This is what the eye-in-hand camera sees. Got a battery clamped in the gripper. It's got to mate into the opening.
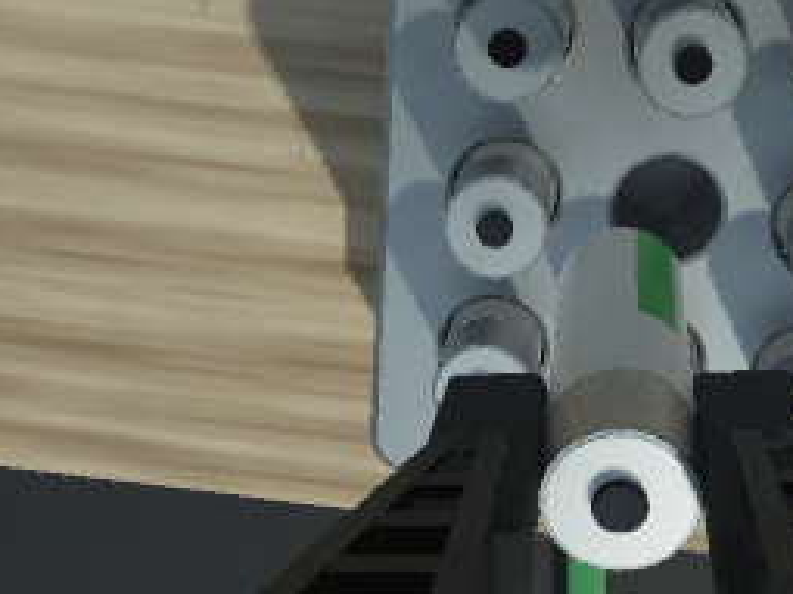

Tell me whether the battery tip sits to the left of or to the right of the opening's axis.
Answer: Left
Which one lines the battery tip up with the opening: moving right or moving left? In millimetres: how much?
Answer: Right, 7 mm
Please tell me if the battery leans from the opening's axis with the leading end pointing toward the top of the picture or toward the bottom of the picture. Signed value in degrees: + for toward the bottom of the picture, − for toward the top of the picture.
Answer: -5
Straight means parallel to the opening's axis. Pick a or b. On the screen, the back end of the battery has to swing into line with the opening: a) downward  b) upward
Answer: b
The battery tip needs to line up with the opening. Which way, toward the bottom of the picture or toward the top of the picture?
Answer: Down
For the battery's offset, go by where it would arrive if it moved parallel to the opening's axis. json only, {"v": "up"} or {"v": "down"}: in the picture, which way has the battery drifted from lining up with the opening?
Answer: {"v": "up"}
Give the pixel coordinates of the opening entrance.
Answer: (667, 211)
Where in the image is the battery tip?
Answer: (621, 284)
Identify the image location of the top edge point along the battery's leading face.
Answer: (622, 226)
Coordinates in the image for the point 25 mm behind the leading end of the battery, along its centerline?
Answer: (620, 377)
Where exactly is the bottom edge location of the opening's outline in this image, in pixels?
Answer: (665, 263)
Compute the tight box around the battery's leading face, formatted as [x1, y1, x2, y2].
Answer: [559, 226, 682, 341]
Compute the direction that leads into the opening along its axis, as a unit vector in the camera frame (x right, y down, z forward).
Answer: [0.05, -0.37, 0.93]
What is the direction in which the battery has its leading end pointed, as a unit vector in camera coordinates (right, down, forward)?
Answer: [0.06, -0.46, 0.89]
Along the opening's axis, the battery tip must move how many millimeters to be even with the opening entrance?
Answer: Can't tell exactly when looking along the axis: probably 32 to 55 mm. A look from the side would settle it.
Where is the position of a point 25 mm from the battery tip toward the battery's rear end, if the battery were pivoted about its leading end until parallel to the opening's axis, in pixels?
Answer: (621, 356)
